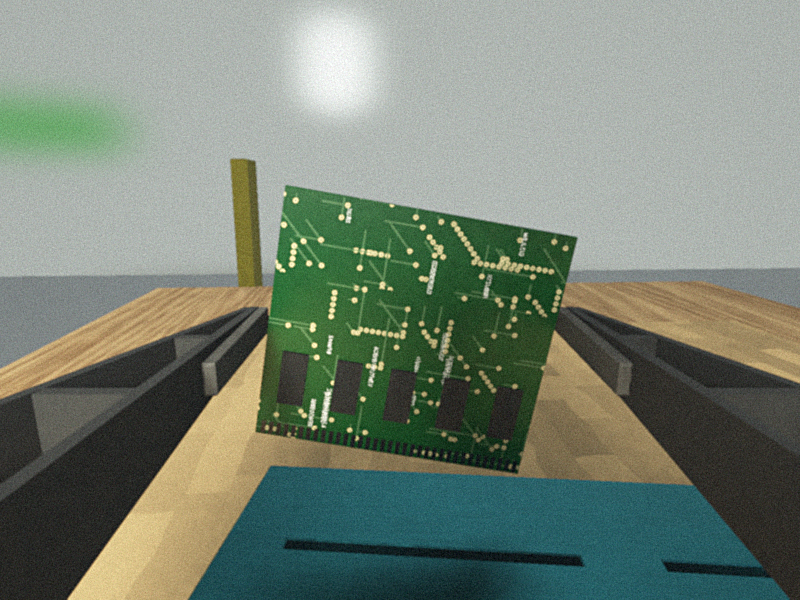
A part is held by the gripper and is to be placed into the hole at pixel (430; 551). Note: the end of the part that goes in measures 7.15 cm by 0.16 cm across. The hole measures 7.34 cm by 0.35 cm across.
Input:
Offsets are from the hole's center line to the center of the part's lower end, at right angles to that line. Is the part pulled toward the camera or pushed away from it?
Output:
pushed
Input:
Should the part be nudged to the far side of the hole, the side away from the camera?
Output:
No
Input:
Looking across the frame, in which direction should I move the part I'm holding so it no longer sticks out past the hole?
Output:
To the right.
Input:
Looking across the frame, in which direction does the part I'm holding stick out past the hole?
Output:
To the left.
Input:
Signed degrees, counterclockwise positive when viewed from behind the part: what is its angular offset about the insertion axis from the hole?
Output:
+5
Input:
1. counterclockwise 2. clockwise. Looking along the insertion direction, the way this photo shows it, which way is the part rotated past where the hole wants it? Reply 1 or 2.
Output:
1
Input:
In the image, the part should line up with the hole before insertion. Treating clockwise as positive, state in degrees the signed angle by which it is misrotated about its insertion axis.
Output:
-5°
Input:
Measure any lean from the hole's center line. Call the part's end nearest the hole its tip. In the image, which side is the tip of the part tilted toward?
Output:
Left
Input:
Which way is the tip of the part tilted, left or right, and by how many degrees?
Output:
Left, 10 degrees
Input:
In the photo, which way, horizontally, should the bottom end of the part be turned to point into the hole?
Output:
Right
